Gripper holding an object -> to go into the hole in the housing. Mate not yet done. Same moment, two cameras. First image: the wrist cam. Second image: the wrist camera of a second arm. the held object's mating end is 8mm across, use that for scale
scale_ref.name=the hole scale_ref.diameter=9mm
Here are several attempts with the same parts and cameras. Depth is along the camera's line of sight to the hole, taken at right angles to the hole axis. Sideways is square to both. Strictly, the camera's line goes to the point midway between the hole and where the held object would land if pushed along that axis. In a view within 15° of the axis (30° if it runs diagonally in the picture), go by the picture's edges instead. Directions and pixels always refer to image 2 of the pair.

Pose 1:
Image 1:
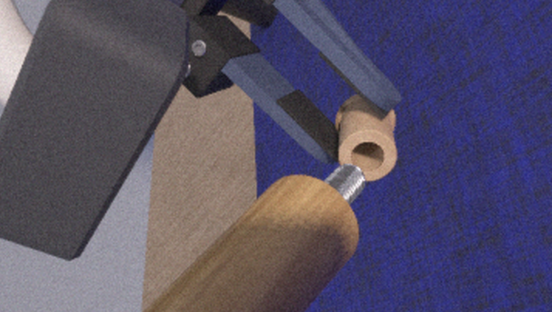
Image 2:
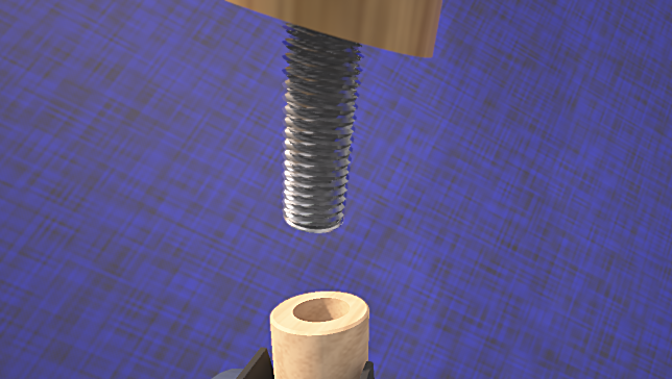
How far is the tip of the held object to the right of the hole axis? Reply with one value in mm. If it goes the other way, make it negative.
-0.8
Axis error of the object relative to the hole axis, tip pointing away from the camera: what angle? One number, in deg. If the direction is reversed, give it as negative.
+21
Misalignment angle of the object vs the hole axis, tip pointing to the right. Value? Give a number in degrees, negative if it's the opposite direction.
-4
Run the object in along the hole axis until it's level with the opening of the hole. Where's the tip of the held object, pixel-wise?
[316, 323]
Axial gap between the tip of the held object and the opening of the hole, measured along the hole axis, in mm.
16.3 mm

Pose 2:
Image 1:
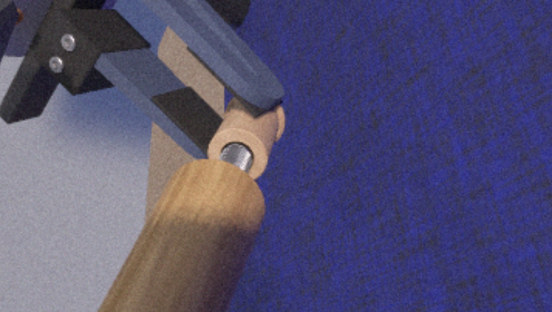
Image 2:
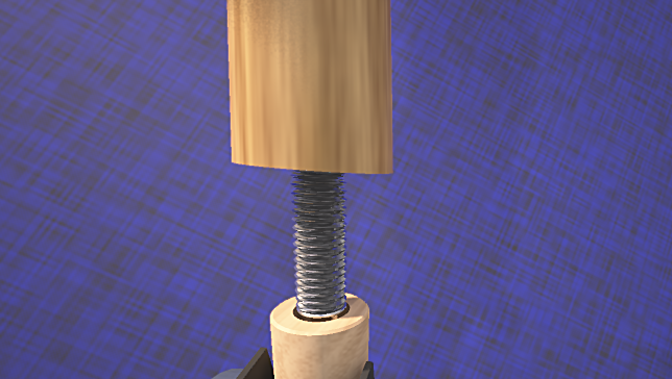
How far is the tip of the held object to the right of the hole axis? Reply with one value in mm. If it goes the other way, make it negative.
0.0
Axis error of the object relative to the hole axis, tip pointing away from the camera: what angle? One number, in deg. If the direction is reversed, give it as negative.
0
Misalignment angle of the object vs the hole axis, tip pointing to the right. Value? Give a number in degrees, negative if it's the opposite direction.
0
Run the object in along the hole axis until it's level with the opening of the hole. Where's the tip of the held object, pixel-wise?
[322, 309]
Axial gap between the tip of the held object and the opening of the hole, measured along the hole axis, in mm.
0.1 mm
